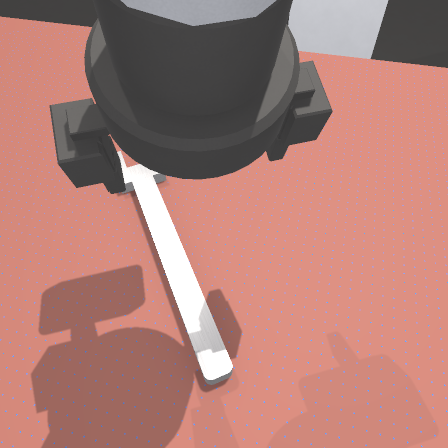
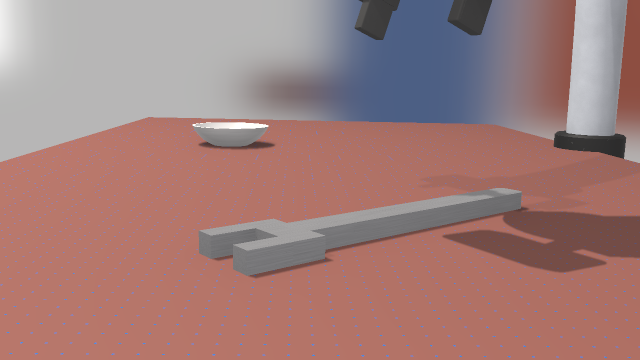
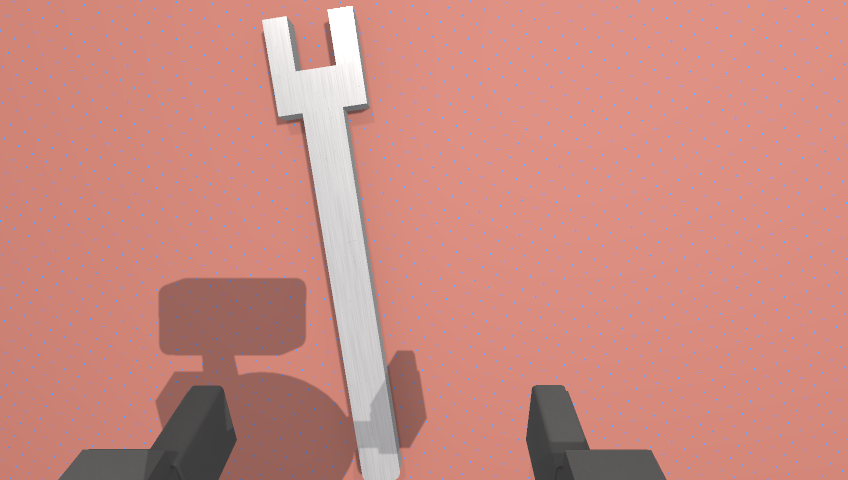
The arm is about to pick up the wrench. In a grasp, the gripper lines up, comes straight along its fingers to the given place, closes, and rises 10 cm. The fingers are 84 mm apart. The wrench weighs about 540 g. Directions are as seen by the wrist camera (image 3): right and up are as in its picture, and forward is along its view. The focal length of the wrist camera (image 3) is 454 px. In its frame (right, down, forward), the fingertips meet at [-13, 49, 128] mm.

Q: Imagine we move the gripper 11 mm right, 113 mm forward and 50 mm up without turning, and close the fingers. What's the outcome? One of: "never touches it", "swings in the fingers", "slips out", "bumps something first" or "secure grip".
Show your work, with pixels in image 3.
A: Open fingertips: [342, 238] and [500, 237]
Their height above the table: 3 mm
Way in: a finger hits the wrench at [328, 266].
Answer: bumps something first

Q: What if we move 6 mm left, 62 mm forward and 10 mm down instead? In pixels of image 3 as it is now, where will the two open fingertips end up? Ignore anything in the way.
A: [280, 380] and [480, 380]

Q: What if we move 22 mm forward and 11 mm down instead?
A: [259, 420] and [512, 420]

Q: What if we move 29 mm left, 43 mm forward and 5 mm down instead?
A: [202, 384] and [424, 383]

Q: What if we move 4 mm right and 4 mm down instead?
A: [244, 428] and [541, 428]

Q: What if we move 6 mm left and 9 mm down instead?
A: [210, 447] and [508, 447]

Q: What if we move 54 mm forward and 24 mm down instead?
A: [288, 422] and [497, 422]

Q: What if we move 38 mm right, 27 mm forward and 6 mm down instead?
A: [374, 401] and [620, 401]
